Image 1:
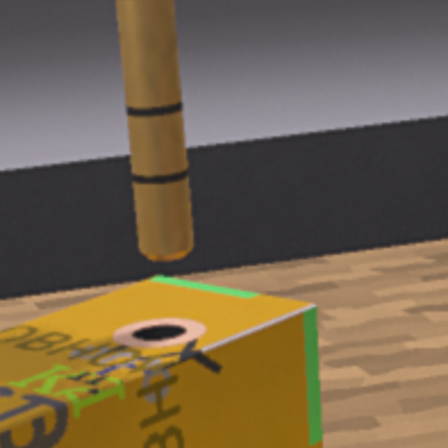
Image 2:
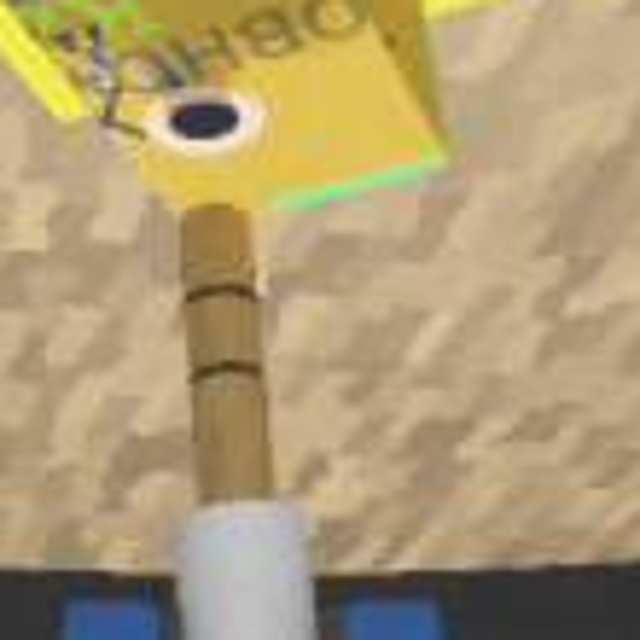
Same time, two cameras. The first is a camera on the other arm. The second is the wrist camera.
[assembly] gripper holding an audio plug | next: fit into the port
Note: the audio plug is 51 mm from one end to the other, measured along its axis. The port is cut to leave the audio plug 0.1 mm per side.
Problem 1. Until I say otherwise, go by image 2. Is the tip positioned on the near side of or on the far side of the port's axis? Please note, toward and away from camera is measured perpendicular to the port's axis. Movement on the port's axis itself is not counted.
Far side
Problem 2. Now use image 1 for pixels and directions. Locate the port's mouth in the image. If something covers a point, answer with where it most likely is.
(159, 332)
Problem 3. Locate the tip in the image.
(167, 255)
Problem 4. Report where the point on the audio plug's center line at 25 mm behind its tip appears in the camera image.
(147, 32)
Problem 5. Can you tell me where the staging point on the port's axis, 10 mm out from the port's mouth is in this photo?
(152, 249)
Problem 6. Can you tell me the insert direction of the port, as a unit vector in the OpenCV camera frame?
[0.08, 0.91, 0.41]
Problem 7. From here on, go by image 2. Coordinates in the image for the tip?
(213, 214)
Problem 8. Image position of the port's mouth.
(203, 120)
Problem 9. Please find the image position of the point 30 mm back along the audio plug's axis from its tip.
(239, 525)
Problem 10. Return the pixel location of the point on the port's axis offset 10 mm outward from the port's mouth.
(211, 213)
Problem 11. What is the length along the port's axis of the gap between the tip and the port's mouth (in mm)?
8.9 mm
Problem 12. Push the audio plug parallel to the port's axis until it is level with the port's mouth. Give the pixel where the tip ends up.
(206, 132)
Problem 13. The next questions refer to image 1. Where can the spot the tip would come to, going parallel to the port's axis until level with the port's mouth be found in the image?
(173, 329)
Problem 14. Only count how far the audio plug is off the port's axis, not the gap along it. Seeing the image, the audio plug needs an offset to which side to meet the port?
The left
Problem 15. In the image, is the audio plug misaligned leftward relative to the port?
No
